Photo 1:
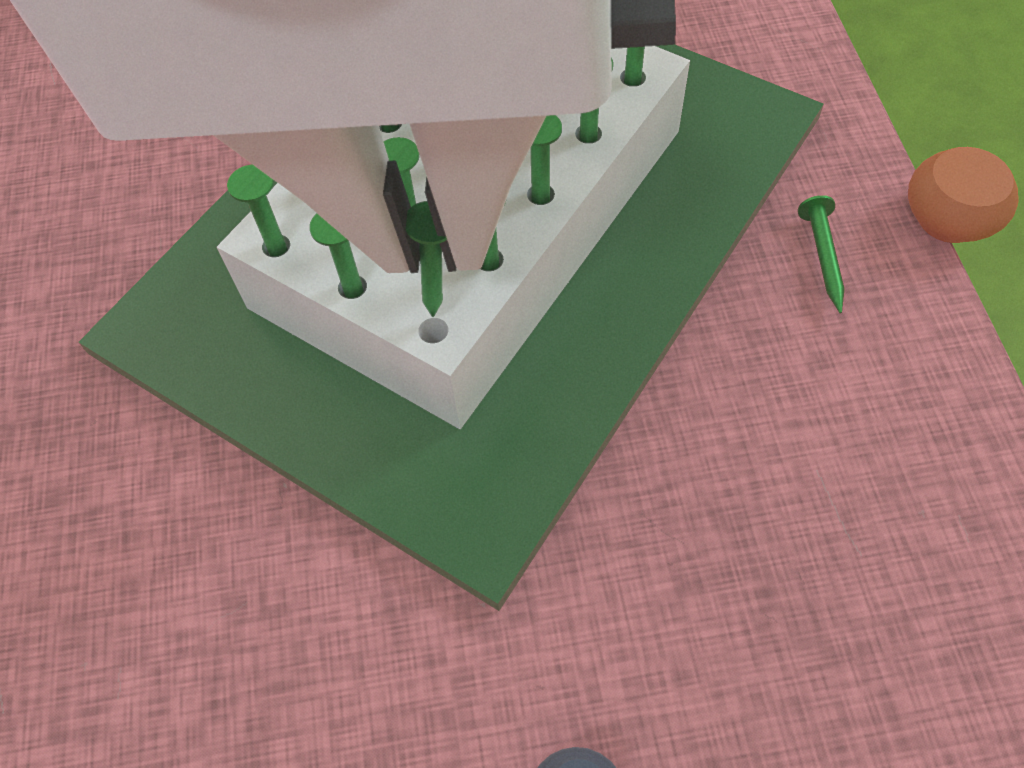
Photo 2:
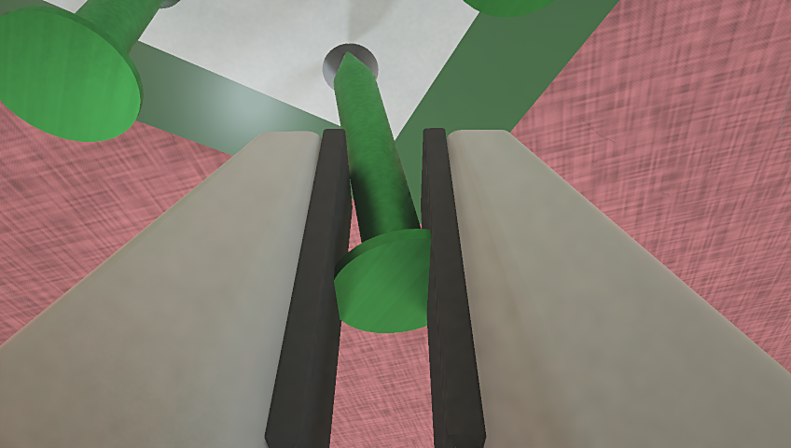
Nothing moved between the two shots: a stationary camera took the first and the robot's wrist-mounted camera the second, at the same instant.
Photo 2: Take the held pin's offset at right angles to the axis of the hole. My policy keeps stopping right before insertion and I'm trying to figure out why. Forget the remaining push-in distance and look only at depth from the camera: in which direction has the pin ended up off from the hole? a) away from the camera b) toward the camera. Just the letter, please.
b
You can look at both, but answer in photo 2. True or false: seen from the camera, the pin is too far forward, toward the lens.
True
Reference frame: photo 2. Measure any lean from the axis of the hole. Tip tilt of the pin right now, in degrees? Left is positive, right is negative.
+5°
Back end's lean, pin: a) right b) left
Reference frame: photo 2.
a
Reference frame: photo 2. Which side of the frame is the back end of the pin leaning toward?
Right
